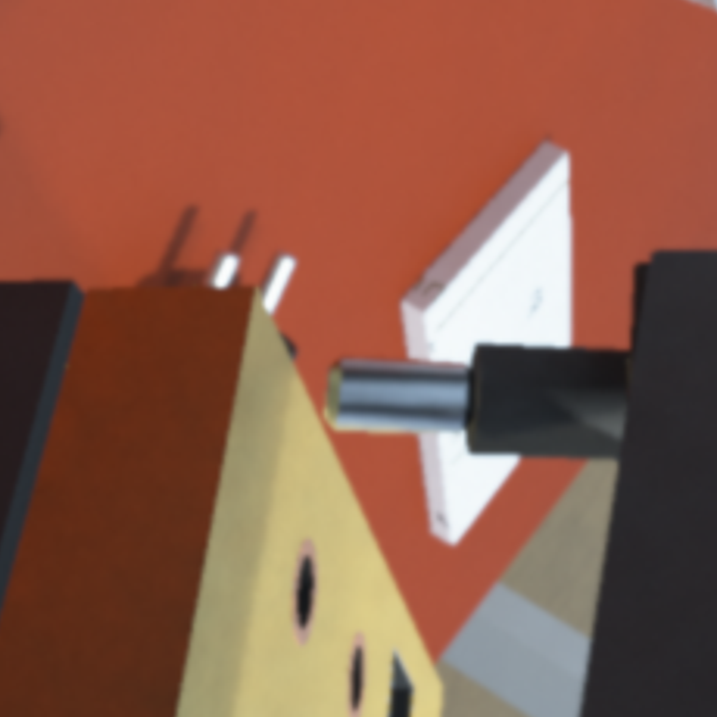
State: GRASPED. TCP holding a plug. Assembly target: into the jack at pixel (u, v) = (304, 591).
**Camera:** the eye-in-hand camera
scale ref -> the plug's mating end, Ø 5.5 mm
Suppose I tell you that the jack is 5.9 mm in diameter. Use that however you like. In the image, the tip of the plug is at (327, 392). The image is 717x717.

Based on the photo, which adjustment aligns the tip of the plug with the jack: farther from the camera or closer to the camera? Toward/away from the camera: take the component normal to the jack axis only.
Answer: Farther
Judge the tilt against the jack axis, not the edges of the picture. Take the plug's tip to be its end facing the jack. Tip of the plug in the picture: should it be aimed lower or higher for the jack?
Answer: lower
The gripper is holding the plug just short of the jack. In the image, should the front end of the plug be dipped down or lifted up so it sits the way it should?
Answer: down
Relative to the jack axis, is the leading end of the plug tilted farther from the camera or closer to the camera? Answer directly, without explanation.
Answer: Closer
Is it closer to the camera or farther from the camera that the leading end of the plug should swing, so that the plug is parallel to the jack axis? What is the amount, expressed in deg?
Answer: Farther, 16 deg
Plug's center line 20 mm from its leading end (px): (586, 402)
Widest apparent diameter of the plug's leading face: 52 px
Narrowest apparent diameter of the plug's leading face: 2 px
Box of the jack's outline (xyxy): [295, 554, 313, 629]
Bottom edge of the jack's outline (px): (303, 629)
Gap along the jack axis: 4.6 mm
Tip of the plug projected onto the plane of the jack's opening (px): (266, 393)
